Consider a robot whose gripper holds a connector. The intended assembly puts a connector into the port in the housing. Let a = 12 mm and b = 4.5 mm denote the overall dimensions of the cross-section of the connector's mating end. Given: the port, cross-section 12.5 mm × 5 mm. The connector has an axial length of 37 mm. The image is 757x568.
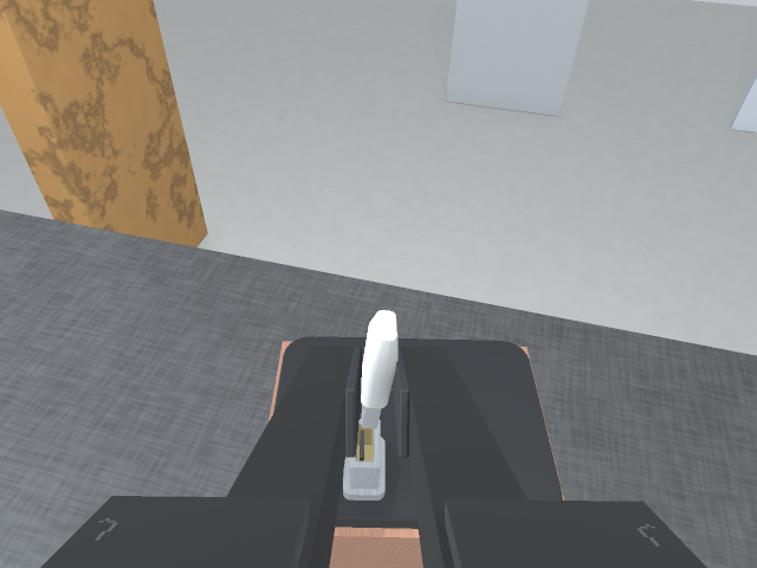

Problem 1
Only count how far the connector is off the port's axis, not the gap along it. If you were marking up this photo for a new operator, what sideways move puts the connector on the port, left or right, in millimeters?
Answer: Left, 1 mm
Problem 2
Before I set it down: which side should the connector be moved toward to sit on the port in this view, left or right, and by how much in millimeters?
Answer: Left, 1 millimeter
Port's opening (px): [364, 442]
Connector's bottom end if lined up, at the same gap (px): [365, 416]
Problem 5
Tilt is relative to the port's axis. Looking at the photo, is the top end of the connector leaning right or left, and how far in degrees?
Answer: Right, 5.4°
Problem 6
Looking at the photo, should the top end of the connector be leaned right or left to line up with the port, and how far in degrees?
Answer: Left, 5.4°
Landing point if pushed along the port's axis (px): [368, 436]
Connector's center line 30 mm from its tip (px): [382, 344]
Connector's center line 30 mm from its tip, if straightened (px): [371, 341]
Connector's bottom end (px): [369, 410]
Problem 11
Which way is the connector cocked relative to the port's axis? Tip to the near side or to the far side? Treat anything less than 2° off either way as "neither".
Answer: neither
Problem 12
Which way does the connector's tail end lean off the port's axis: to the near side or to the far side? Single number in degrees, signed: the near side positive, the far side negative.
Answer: +1.1
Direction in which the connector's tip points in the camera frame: [-0.12, 0.70, 0.70]
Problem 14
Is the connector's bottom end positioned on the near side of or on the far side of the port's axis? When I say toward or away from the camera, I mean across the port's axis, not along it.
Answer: Far side
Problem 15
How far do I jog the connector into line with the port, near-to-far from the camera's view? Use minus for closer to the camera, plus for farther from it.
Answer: -2 mm
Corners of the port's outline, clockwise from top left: [357, 424], [373, 424], [372, 461], [356, 460]
